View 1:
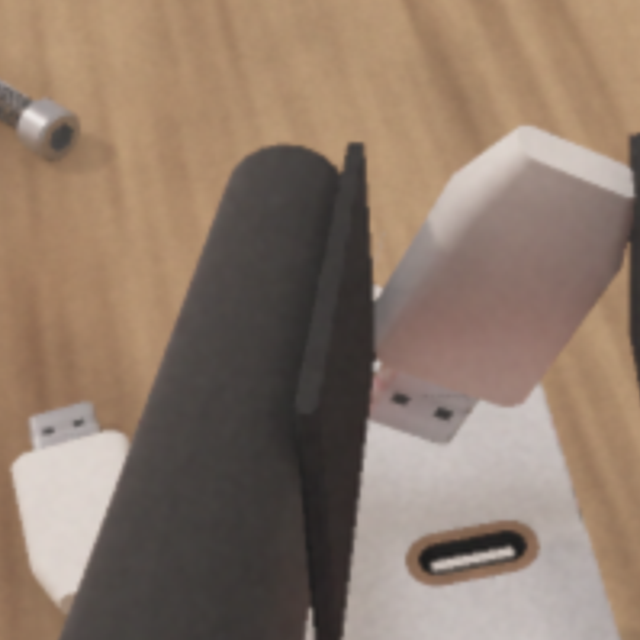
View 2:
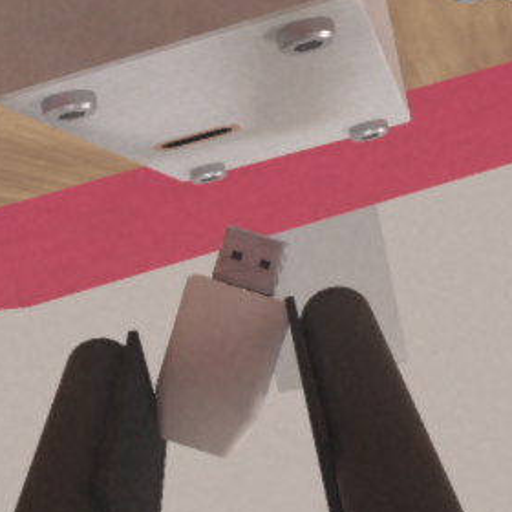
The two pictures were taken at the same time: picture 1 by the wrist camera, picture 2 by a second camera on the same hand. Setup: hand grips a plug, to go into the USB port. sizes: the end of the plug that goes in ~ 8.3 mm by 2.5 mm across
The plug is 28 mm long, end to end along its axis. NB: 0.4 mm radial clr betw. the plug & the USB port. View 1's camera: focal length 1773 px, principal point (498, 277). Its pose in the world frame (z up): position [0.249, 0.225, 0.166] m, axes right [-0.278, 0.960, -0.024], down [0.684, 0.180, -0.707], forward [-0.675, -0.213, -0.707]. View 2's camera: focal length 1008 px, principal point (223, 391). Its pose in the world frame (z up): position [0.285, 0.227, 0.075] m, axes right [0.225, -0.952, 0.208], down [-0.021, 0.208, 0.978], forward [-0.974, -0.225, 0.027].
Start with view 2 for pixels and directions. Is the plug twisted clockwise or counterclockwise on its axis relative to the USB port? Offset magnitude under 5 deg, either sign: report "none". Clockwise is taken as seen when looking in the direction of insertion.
clockwise
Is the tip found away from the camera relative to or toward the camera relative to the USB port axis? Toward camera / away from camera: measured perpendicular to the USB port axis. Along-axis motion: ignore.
away
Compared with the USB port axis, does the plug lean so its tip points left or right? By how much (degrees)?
right, 29 deg
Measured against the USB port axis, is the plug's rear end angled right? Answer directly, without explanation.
no
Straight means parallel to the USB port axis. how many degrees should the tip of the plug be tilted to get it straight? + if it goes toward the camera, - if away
-7°
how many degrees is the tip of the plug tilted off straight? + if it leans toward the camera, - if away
+7°
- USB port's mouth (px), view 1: (472, 552)
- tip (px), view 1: (403, 423)
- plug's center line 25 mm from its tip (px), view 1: (557, 192)
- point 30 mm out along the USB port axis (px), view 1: (457, 294)
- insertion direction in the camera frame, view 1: [0.02, 0.71, 0.71]
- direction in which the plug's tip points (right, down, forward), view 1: [-0.47, 0.69, 0.55]
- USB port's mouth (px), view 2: (196, 137)
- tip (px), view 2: (259, 234)
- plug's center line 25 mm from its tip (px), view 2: (201, 423)
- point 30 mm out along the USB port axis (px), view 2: (247, 380)
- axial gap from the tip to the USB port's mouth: 12.6 mm
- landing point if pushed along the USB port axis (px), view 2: (238, 134)
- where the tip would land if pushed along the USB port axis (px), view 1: (412, 522)
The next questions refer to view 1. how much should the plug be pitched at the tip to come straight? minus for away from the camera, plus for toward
-4°
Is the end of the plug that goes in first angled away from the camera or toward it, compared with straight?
toward
